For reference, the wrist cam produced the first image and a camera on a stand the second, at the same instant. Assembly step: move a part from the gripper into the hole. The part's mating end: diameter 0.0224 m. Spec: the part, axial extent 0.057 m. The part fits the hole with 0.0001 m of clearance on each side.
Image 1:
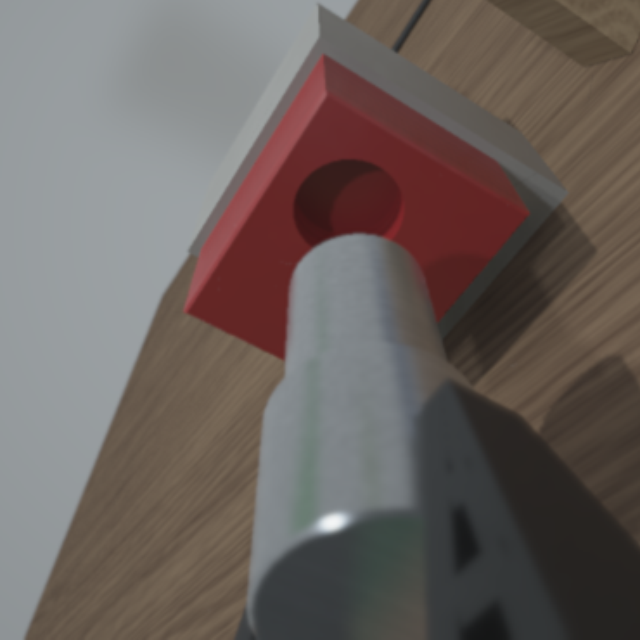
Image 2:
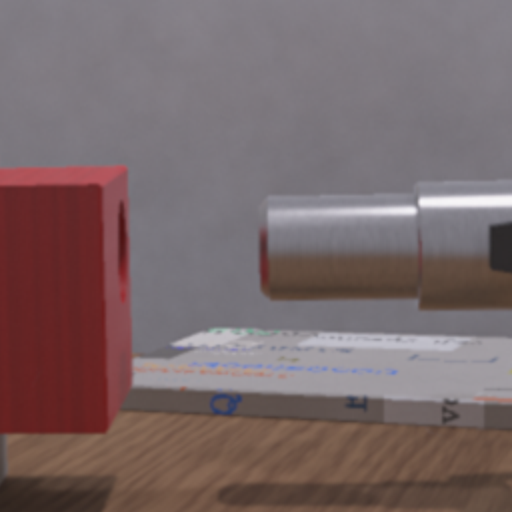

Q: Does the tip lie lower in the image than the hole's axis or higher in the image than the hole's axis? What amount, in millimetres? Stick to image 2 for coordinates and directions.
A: 0.0 mm
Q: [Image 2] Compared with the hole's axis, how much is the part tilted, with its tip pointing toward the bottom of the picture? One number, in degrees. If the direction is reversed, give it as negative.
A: 0.0
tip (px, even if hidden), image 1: (356, 288)
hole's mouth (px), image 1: (348, 210)
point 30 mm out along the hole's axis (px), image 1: (357, 290)
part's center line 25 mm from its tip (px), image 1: (367, 387)
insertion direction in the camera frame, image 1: [0.00, -0.46, 0.89]
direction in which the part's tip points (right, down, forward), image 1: [0.00, -0.46, 0.89]
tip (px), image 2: (259, 249)
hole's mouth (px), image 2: (122, 251)
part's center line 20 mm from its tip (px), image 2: (355, 247)
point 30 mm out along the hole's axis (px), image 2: (263, 249)
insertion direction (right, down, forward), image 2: [-0.99, 0.02, 0.14]
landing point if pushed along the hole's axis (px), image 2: (122, 251)
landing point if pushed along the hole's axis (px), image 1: (348, 210)
